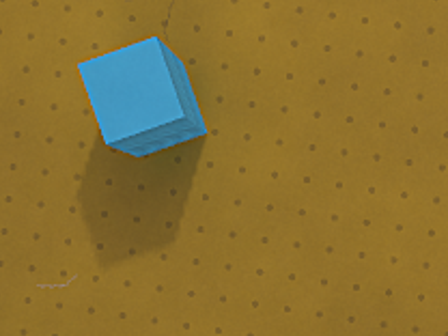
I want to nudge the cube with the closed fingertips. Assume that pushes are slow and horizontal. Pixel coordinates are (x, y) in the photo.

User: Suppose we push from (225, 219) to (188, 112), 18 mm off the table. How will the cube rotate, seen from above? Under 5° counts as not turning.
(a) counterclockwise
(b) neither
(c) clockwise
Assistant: a
